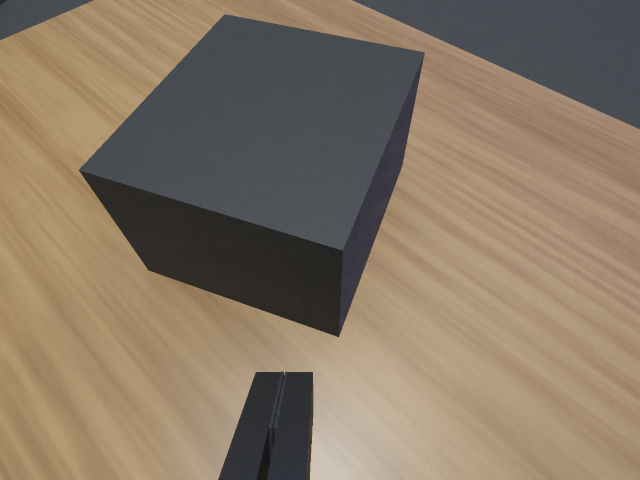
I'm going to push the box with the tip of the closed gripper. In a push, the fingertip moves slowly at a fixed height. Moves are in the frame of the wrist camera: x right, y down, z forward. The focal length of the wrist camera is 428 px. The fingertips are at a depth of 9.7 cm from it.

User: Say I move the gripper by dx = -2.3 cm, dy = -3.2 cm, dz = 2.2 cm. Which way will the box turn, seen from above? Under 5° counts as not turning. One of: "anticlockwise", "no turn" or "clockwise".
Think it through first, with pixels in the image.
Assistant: The push goes from [285, 390] to [207, 248].
In the image, it goes mostly up.
The center of mass is at [278, 167]. Projected to the push's height, it's at [281, 185].
The push's line passes left of the center of mass.
Pushing up, left of the center of mass, turns it clockwise.
Answer: clockwise
